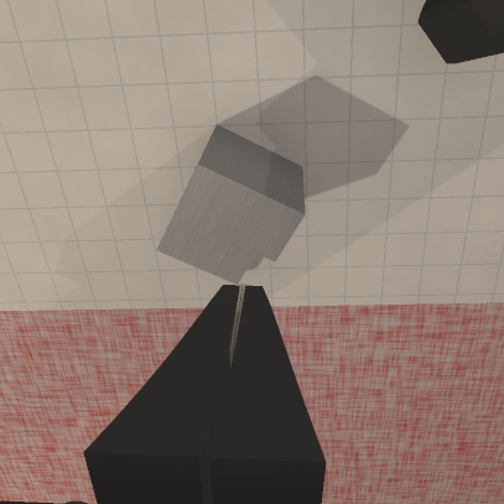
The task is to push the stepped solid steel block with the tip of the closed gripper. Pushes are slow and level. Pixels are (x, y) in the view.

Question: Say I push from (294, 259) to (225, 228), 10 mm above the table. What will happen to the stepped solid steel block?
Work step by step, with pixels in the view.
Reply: In the view, it goes mostly left.
The center of mass is at (235, 202). Projected to the push's height, it's at (238, 191).
The push's line passes below the center of mass.
Pushing left, below the center of mass, turns it clockwise.
Answer: It slides, and turns clockwise by about 30° (seen from above).
